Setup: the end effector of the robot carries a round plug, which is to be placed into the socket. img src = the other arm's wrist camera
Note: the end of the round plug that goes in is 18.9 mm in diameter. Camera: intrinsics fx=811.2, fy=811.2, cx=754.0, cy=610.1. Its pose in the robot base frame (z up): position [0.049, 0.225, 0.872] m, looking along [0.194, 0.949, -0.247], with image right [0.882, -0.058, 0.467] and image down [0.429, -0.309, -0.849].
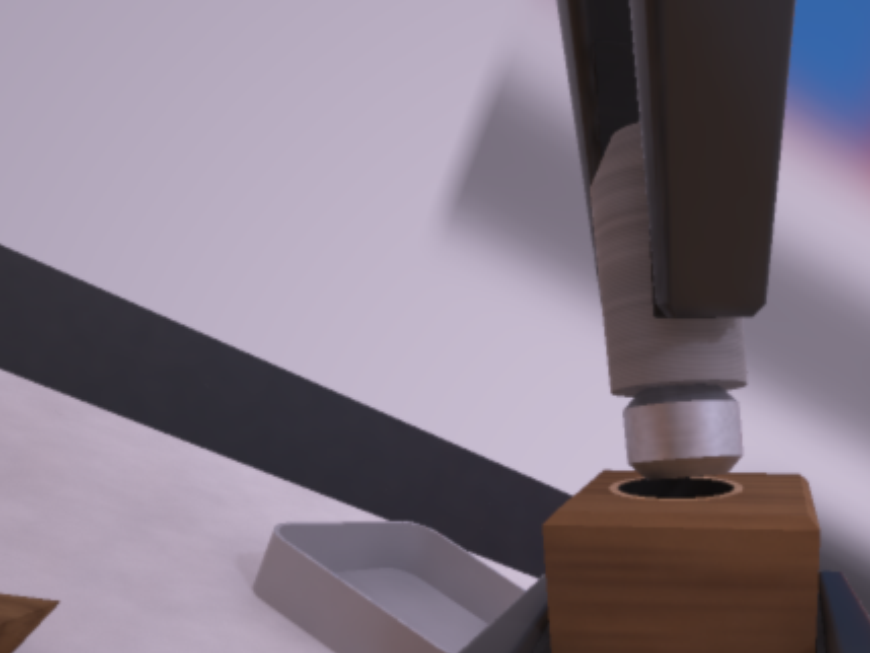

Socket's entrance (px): [676, 487]
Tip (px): [687, 477]
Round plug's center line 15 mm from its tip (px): [679, 382]
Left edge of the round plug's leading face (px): [647, 480]
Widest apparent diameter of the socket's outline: 117 px
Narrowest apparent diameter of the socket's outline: 22 px
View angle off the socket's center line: 79°
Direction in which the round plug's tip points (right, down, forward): [0.08, 0.98, 0.16]
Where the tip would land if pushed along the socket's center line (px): [687, 488]
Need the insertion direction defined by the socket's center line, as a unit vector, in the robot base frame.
[0.45, 0.03, -0.89]
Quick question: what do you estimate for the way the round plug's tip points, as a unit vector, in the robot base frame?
[0.52, -0.15, -0.84]
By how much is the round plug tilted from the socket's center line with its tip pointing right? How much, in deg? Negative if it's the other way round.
4
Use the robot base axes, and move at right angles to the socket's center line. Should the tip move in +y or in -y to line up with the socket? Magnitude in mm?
1.3 mm +y
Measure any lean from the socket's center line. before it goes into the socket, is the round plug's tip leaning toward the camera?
yes
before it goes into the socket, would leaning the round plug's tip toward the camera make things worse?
yes
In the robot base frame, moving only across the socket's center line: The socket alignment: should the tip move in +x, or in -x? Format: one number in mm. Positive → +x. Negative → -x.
-1.7
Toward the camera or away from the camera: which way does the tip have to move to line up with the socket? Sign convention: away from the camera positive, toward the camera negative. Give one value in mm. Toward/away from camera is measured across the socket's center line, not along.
1.3
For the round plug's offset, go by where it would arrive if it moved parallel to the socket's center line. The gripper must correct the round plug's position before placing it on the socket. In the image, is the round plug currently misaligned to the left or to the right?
To the right
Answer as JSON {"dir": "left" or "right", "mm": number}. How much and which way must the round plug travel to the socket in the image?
{"dir": "left", "mm": 1.8}
